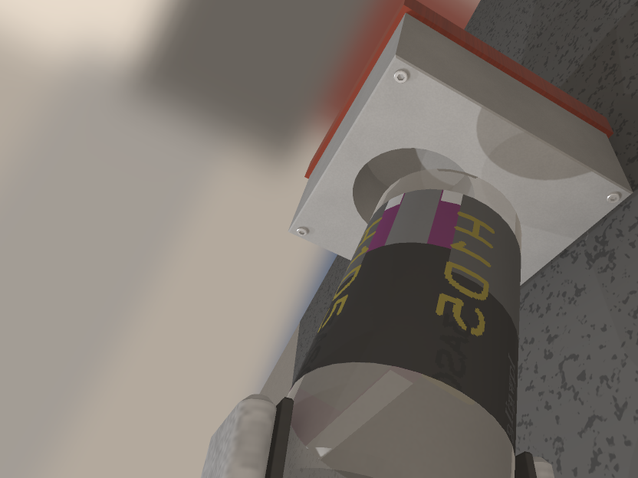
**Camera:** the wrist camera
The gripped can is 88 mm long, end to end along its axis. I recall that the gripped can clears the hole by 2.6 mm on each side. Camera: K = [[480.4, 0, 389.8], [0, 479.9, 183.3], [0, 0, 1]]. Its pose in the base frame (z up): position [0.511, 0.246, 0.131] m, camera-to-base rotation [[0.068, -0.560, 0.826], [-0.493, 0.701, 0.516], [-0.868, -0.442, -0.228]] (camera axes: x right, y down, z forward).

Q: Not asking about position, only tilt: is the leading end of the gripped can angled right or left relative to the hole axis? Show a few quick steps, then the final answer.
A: Leading end at (446, 228)
50 mm back along its center line: (415, 356)
If it were straight, that would be at (443, 371)
The difference has a component of 29.2 px left
At about 4.24 px/mm, that's 29.2 / 4.24 = 6.9 mm
Its back end leans asin(6.9 / 50) = 8° that way, so its leading end points right
Answer: right
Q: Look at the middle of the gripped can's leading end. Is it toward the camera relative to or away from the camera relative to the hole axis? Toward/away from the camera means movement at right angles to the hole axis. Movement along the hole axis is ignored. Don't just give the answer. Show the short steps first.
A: Leading end at (446, 228), hole at (412, 198)
Gap along the axis ≈ 43.3 mm
Pushed straight in, it lands at (448, 152)
Its miss has a component of 48.4 px toward the camera
Scale that way ≈ 1.96 px/mm
Offset = 48.4 / 1.96 = 24.7 mm
Answer: toward
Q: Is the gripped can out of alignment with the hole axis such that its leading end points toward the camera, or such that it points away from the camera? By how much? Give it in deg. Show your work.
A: If it were straight, the gripped can would be seen about 43° from end-on
It's seen about 38° from end-on
Its back end leans 43 - 38 = 5° toward the camera, so its leading end points away from the camera
Answer: 5 degrees away
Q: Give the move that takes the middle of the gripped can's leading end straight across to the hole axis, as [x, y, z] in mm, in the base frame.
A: [2.2, 27.9, -0.7]
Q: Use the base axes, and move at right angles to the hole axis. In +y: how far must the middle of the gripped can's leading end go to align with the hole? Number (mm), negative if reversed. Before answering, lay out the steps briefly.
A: Move right ≈ -12.9 mm, along [-0.04, -0.48, -0.87]
Move away from the camera ≈ 24.8 mm, along [0.07, 0.87, -0.48]
y: -12.9 × -0.48 + 24.8 × 0.87 = 27.8 mm
Answer: +27.8
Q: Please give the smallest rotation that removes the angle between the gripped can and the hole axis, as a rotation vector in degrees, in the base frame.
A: [-1, -9, -1]
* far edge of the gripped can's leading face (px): (440, 276)
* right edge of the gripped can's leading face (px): (514, 239)
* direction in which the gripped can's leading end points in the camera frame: [0.24, -0.53, 0.82]
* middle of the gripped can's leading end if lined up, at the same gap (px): (404, 276)
